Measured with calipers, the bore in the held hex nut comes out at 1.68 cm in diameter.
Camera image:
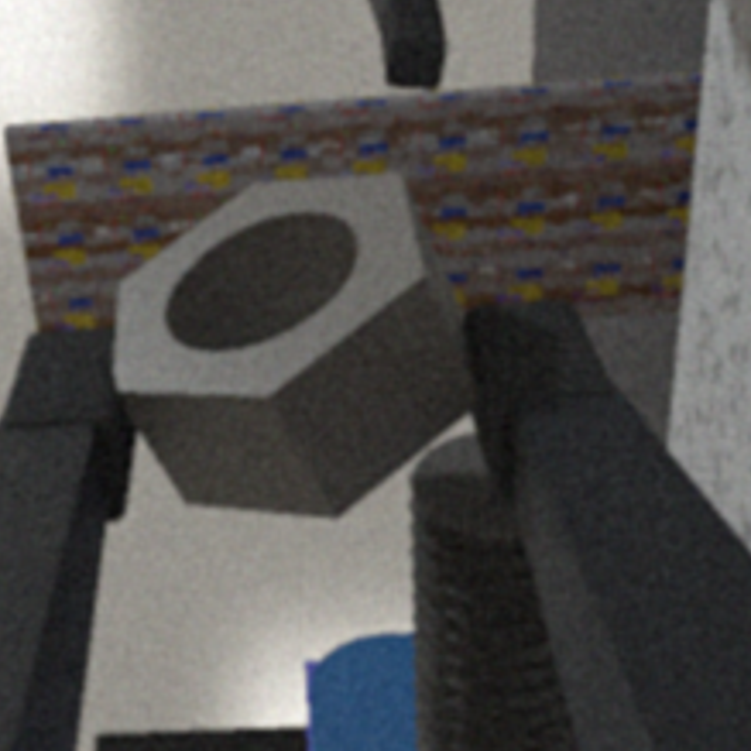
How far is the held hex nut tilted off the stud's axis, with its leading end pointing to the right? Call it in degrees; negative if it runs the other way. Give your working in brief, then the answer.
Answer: Leading end at [324, 399]
10 mm back along its center line: [277, 312]
If it were straight, that would be at [318, 294]
The difference has a component of 40.1 px to the left
At about 12.34 px/mm, that's 40.1 / 12.34 = 3.2 mm
Its rear end leans asin(3.2 / 10) = 19° that way, so its leading end points to the right
Final answer: 19

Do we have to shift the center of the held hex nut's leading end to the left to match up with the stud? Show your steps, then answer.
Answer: Leading end at [324, 399], stud at [499, 475]
Gap along the axis ≈ 9.9 mm
Pushed straight on, it lands at [329, 496]
Its miss has a component of 170.0 px to the left
Scale that way ≈ 11.57 px/mm
Offset = 170.0 / 11.57 = 14.7 mm
Final answer: no

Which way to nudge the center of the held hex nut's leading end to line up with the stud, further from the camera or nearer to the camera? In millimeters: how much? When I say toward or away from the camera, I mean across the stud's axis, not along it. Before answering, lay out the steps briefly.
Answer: Leading end at [324, 399], stud at [499, 475]
Gap along the axis ≈ 9.9 mm
Pushed straight on, it lands at [329, 496]
Its miss has a component of 19.4 px nearer to the camera
Scale that way ≈ 6.6 px/mm
Offset = 19.4 / 6.6 = 2.9 mm
Final answer: 2.9 mm further

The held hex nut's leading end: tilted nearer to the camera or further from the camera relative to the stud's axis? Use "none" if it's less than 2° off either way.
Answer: further
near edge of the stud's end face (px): [504, 525]
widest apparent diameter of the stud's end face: 169 px
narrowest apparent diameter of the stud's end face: 94 px
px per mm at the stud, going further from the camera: 6.6
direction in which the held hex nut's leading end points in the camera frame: [0.43, 0.74, 0.52]
